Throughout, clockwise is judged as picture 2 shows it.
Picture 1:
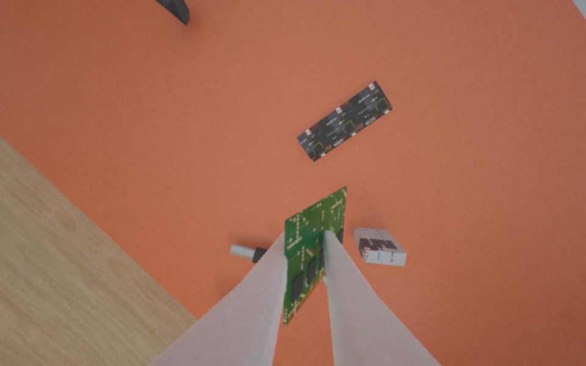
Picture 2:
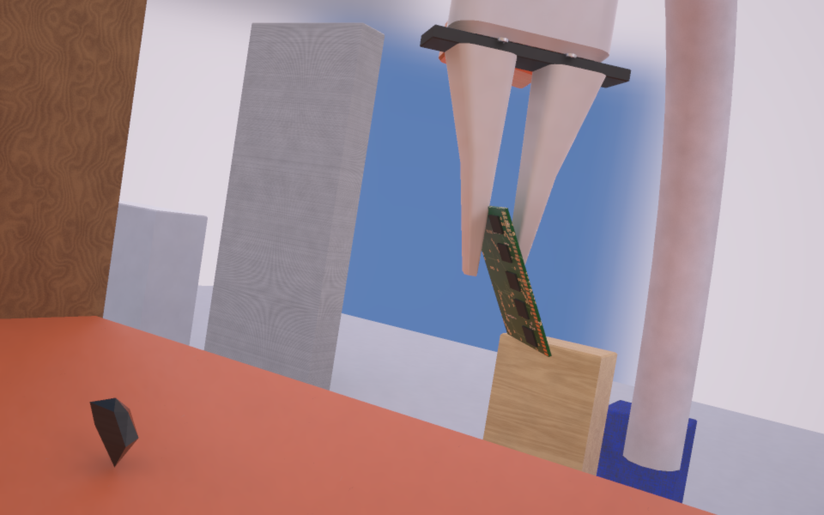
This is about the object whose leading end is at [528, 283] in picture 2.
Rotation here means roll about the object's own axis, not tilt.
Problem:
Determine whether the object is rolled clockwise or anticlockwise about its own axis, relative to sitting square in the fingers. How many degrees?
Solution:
anticlockwise, 28°

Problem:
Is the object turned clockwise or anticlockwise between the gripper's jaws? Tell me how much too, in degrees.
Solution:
anticlockwise, 28°
